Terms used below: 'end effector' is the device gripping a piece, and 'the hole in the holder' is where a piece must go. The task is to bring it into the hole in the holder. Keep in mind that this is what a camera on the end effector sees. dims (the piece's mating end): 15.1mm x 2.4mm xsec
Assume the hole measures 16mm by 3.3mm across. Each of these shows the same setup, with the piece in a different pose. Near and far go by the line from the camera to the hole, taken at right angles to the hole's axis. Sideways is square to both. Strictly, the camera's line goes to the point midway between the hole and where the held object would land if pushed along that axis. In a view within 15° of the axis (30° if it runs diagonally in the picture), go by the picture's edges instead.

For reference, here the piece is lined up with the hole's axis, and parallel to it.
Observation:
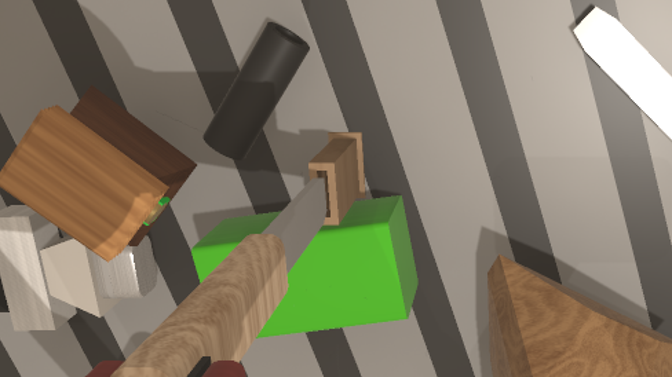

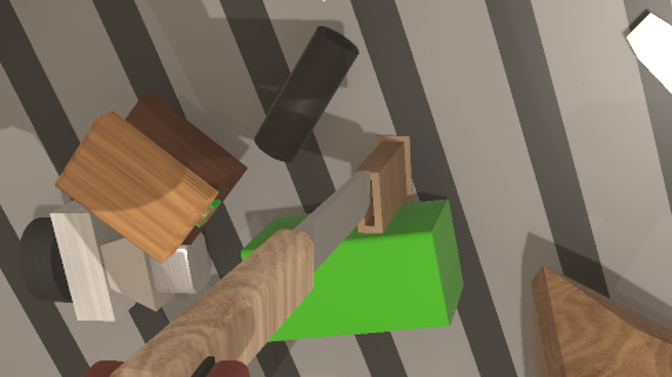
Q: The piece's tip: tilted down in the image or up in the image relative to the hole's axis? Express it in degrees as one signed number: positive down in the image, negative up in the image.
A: +1.5
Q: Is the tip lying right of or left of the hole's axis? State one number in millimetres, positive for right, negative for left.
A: +0.5
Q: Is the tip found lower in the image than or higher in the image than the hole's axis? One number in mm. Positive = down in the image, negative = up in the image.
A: -5.6
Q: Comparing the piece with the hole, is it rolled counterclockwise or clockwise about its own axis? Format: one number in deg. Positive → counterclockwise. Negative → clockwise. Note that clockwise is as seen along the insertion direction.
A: -5.3
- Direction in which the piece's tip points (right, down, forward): [0.12, -0.36, 0.93]

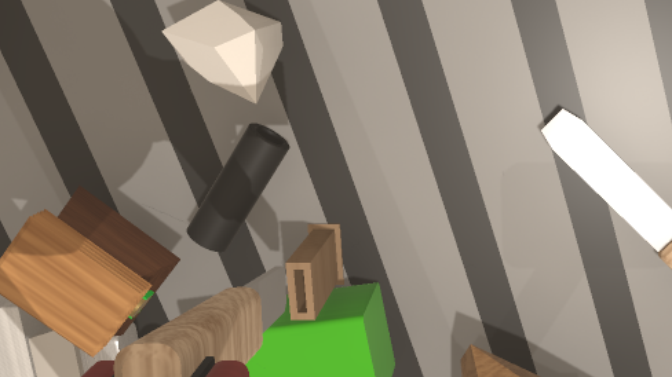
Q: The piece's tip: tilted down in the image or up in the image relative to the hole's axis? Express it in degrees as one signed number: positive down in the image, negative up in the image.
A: +12.8
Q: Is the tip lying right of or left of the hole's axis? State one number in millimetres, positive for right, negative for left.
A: -4.2
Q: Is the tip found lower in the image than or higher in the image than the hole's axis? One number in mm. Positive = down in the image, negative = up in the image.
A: -3.7
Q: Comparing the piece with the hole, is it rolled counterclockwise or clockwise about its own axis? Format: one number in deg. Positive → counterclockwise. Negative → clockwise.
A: 0.0
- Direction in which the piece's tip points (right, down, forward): [-0.11, -0.10, 0.99]

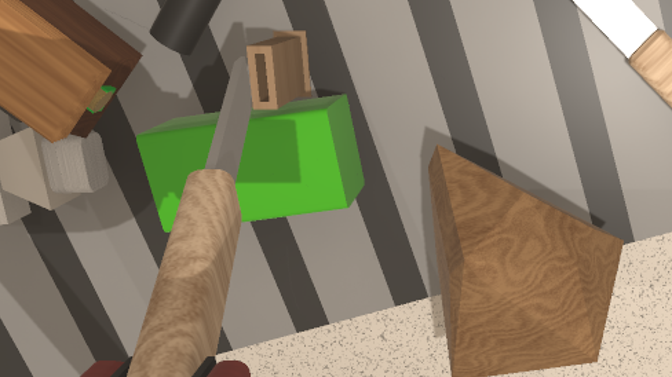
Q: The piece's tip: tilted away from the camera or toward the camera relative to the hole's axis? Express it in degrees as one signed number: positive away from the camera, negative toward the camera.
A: +0.8
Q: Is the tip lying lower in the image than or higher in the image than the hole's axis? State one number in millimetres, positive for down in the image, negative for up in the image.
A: -3.0
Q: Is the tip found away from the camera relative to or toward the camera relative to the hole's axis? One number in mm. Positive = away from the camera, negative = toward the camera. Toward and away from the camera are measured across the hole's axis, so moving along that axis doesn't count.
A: -5.7
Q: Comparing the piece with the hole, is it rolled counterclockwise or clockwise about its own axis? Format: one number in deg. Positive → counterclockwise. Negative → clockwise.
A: -0.5
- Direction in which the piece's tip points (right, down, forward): [-0.14, -0.63, 0.77]

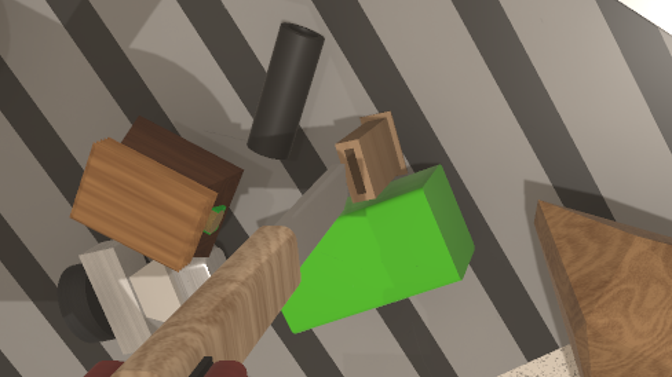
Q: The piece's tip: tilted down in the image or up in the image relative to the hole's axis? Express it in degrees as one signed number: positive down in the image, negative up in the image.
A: -1.8
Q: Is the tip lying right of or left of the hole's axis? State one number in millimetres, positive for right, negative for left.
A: -0.4
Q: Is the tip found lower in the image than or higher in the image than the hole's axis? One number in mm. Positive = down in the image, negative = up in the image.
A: -0.2
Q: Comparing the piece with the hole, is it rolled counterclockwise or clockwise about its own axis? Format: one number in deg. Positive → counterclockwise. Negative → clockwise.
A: -12.9
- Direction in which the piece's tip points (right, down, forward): [0.06, -0.38, 0.92]

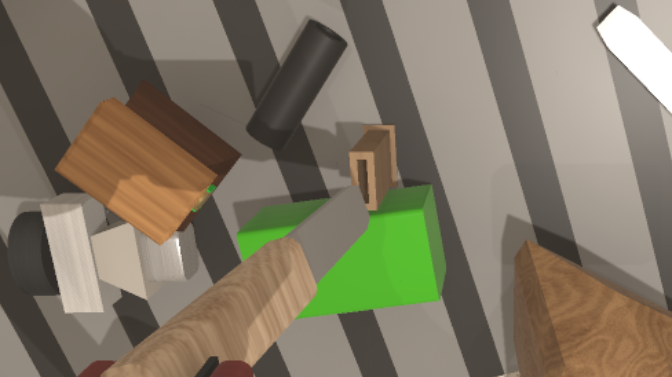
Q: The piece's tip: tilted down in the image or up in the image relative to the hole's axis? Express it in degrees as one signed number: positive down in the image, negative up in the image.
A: +1.1
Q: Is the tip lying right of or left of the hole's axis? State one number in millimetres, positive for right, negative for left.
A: +2.8
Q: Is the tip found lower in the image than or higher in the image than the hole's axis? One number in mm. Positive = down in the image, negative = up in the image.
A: +2.2
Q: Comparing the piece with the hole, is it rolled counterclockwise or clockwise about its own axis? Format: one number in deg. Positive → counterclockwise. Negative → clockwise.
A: +17.0
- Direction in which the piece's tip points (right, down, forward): [0.10, -0.32, 0.94]

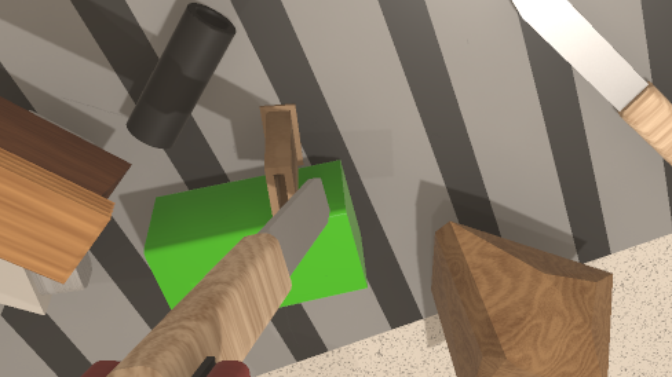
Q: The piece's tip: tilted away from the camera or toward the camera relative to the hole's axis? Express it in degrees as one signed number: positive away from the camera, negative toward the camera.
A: +16.3
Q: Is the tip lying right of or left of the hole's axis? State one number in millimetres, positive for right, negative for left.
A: +13.2
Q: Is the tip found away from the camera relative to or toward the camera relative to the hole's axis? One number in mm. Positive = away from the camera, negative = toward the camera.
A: -1.8
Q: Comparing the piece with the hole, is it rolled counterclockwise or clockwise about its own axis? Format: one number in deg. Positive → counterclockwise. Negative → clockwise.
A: +10.9
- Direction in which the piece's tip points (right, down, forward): [0.00, -0.34, 0.94]

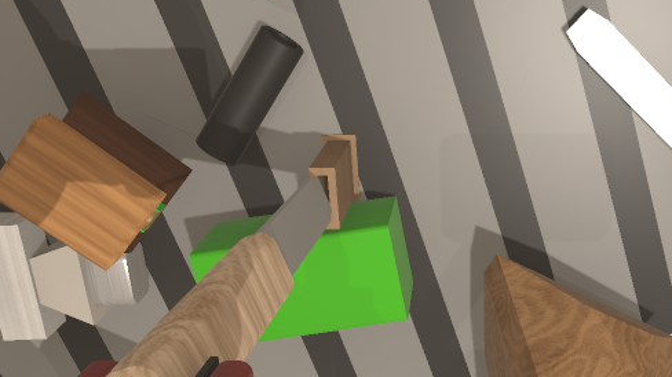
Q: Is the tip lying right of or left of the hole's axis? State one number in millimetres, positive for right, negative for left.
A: -0.9
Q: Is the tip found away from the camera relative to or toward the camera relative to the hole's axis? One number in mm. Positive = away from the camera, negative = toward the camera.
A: -1.4
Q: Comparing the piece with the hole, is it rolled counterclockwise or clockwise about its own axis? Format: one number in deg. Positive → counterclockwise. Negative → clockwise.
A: +18.5
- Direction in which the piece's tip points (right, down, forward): [0.00, -0.34, 0.94]
